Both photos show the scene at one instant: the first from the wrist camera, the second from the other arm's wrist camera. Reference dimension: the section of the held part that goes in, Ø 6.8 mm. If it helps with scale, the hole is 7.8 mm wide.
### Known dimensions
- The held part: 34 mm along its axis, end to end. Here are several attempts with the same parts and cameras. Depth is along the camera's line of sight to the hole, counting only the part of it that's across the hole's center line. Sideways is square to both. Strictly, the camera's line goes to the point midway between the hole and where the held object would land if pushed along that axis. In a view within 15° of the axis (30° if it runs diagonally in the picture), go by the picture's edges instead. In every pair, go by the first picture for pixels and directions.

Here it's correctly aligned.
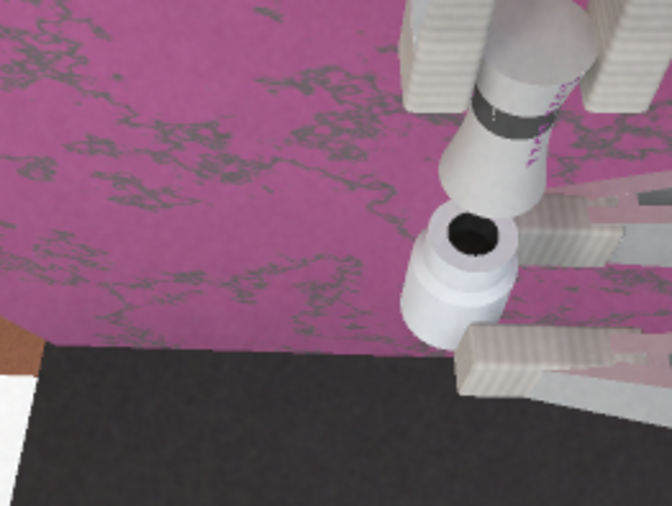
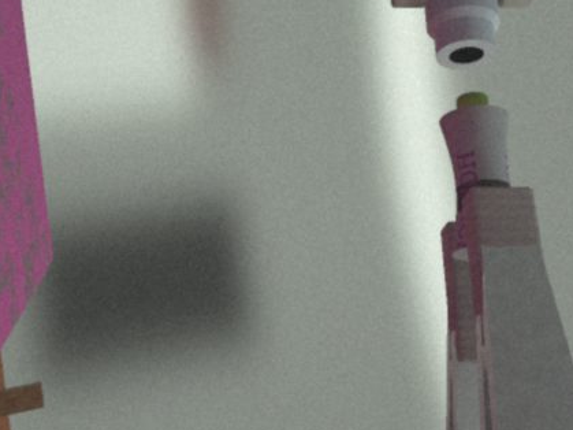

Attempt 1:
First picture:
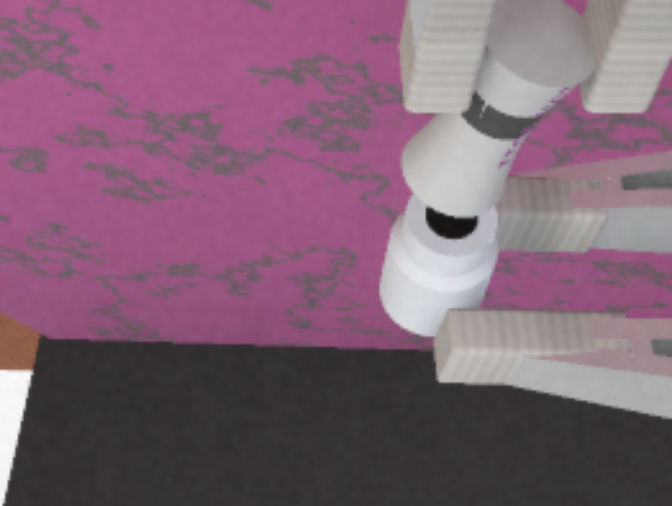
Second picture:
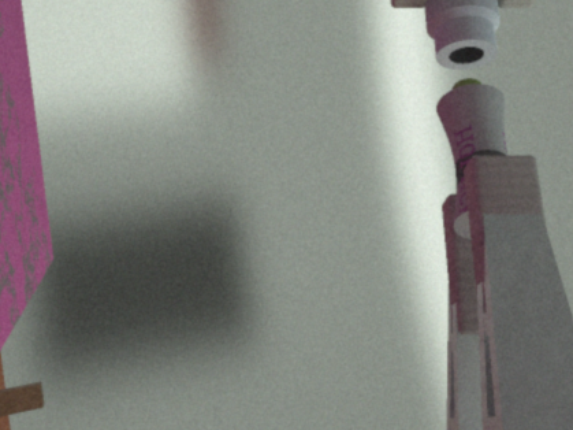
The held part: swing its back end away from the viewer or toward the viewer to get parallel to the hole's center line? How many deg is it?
4° toward
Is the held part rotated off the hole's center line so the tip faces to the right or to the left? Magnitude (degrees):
12° left
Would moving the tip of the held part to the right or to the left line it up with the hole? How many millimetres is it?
3 mm right
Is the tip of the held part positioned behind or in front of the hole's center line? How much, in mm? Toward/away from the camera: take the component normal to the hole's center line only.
1 mm in front
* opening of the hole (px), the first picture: (451, 216)

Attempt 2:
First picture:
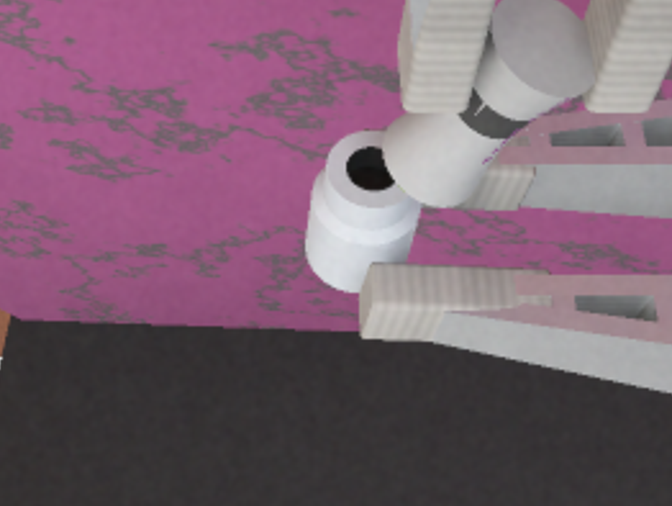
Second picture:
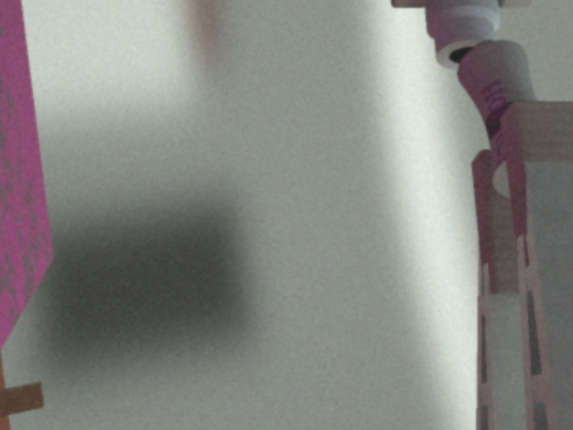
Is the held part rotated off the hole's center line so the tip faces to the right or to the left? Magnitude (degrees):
20° left
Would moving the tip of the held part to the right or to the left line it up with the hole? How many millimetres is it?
6 mm left
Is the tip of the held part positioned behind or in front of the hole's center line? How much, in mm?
1 mm in front
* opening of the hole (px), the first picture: (372, 168)

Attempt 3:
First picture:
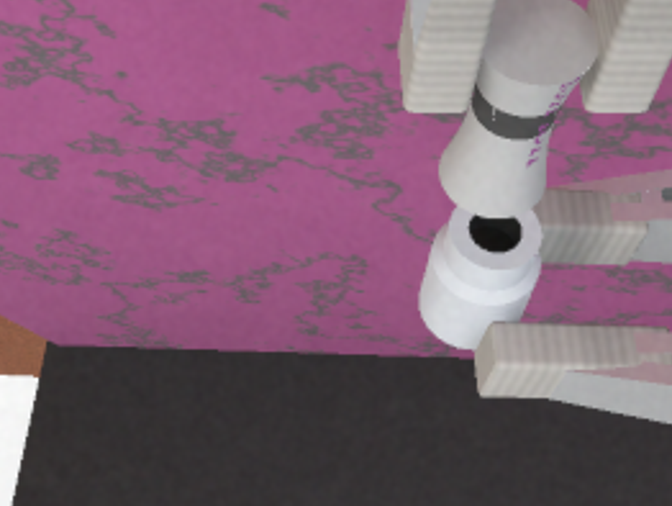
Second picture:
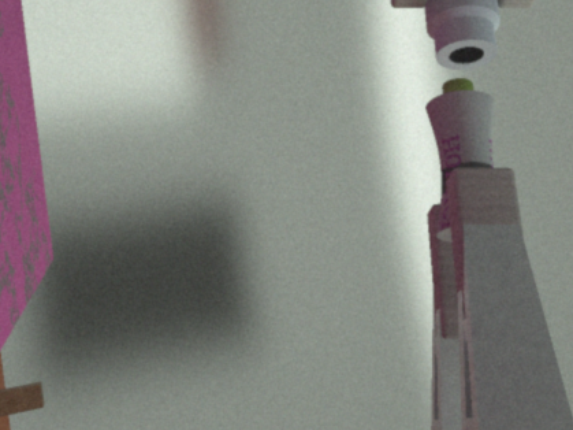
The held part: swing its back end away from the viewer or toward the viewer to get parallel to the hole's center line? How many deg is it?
0°
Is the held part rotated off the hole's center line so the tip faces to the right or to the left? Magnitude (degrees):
0°
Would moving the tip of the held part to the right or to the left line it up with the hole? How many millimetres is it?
3 mm right
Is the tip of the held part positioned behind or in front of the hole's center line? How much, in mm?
1 mm behind
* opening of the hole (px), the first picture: (495, 230)

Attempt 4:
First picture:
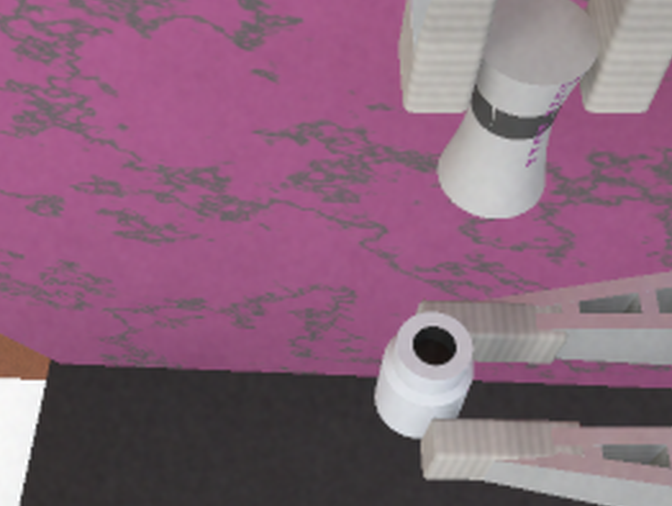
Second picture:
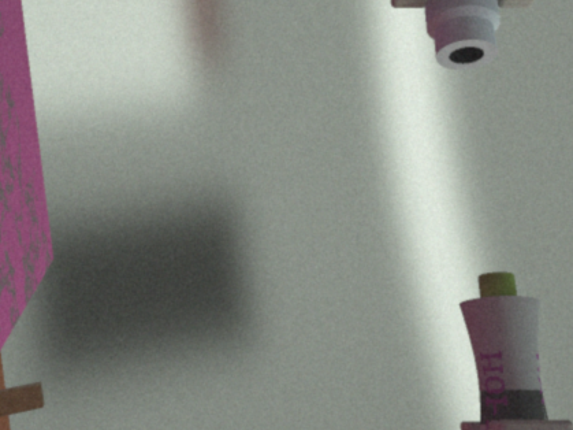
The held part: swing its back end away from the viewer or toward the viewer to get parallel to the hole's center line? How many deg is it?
0°
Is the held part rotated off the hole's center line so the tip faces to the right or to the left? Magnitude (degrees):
0°
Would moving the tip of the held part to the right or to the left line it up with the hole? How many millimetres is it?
0 mm
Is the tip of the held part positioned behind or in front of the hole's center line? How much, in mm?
0 mm
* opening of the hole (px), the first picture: (434, 345)
